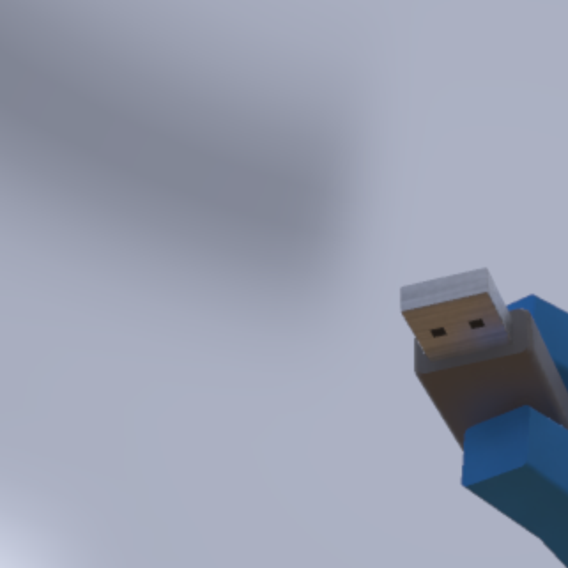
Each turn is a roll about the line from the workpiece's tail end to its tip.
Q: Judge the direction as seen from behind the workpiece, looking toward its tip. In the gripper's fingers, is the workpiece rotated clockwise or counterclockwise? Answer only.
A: clockwise

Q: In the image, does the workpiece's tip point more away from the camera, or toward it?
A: toward

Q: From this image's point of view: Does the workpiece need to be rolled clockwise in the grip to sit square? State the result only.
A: yes
